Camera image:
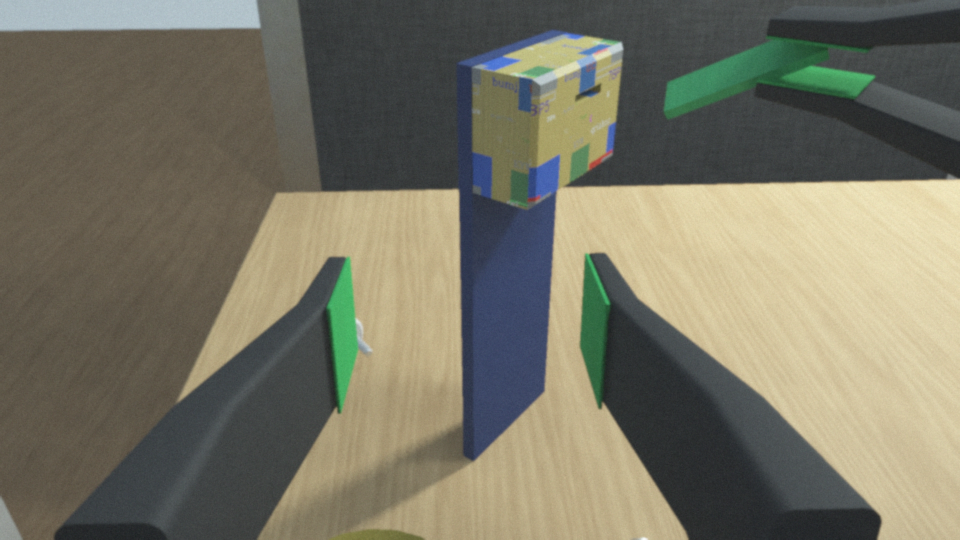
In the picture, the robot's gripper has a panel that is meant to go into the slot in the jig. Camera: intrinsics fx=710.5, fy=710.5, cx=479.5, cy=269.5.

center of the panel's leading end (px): (667, 100)
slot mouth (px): (588, 93)
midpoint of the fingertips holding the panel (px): (774, 50)
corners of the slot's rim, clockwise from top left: (575, 95), (601, 82), (600, 92), (574, 105)
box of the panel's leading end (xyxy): [663, 82, 671, 119]
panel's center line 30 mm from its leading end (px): (767, 61)
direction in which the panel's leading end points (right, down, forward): [-0.81, 0.24, 0.53]
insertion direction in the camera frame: [-0.80, -0.31, 0.51]
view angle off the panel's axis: 76°
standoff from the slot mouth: 29 mm
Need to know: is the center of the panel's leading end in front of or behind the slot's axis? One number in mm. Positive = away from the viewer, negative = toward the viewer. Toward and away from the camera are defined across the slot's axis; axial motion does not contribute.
-5
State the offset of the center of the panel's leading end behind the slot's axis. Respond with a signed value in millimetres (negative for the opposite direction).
-5
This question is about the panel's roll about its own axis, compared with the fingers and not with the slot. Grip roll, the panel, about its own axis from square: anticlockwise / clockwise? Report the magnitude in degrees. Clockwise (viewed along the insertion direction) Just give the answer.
anticlockwise, 15°
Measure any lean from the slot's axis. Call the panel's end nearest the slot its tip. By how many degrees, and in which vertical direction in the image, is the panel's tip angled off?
32° down
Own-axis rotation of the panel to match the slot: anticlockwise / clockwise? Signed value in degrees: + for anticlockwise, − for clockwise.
-19
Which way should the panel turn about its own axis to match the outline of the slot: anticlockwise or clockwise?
clockwise
